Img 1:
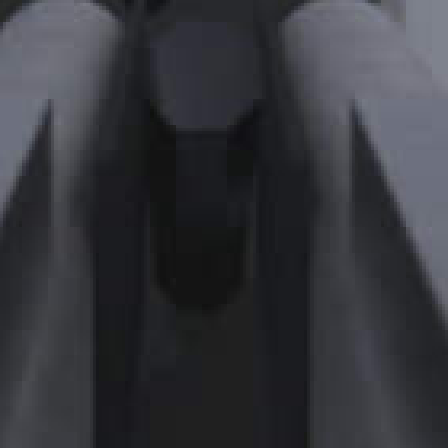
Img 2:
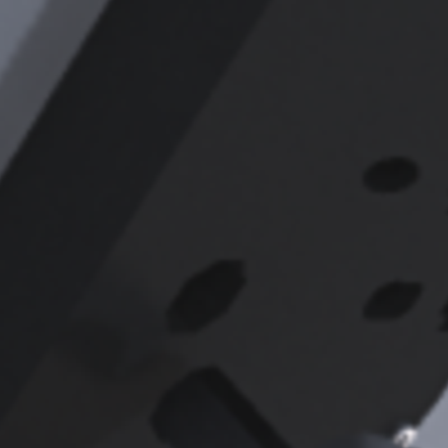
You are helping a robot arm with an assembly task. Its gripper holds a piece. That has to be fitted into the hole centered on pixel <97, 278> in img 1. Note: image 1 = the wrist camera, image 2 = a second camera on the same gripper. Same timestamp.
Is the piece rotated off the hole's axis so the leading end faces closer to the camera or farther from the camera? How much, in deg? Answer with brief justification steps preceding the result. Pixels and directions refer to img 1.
Leading end at (198, 264)
30 mm back along its center line: (201, 124)
If it were straight, that would be at (200, 139)
The difference has a component of 15.3 px farther from the camera
At about 12.49 px/mm, that's 15.3 / 12.49 = 1.2 mm
Its back end leans asin(1.2 / 30) = 2° that way, so its leading end points closer to the camera
Answer: Closer, 2°
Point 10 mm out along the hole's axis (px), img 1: (90, 245)
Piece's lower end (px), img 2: (186, 399)
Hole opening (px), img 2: (206, 297)
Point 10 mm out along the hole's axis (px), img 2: (265, 363)
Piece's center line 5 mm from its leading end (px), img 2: (215, 433)
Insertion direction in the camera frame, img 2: [-0.63, -0.54, 0.55]
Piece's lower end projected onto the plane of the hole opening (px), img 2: (164, 373)
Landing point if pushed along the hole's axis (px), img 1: (198, 276)
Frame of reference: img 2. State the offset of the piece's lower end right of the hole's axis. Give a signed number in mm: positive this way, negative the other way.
-8.2
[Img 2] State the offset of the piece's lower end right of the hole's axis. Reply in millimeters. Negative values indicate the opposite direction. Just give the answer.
-8.2
